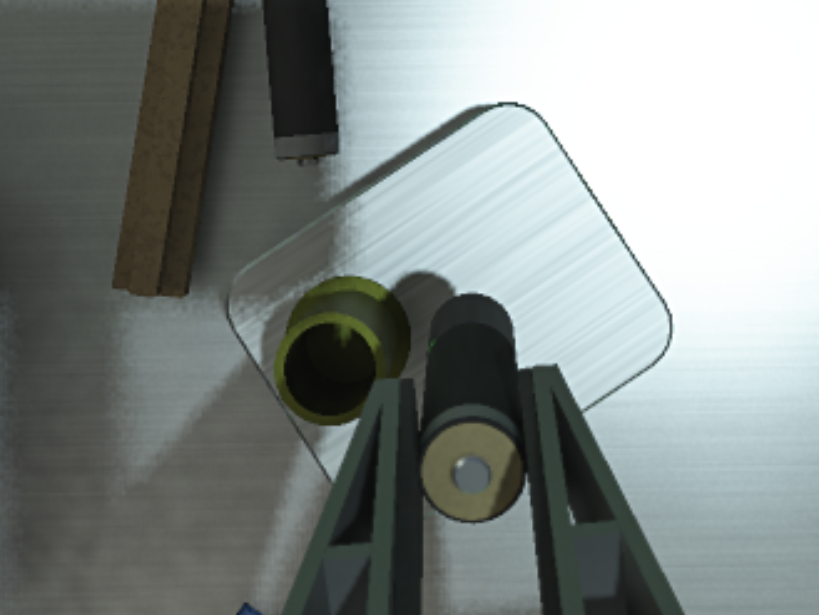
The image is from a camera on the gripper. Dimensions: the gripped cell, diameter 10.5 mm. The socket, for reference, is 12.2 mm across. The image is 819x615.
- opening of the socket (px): (329, 369)
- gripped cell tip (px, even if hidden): (471, 333)
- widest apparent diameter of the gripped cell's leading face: 81 px
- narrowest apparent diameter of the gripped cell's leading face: 79 px
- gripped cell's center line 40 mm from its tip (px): (472, 455)
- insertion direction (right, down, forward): [0.01, 0.07, 1.00]
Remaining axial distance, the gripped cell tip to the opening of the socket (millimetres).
Unclear when looking along the axis: probably 0 to 19 mm. A look from the side would settle it.
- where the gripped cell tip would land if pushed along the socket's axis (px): (472, 319)
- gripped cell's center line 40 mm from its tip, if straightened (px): (468, 392)
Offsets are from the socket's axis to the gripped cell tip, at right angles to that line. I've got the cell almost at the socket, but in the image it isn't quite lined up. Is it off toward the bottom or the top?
top
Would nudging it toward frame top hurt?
Yes
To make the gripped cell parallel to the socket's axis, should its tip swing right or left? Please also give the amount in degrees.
right, 1°
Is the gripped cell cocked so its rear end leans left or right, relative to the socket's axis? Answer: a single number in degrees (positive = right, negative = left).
+1
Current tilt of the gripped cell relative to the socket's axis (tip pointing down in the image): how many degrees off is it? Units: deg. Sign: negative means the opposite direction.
-9
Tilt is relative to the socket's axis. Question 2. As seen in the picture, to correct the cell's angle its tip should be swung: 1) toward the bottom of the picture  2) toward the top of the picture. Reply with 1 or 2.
1
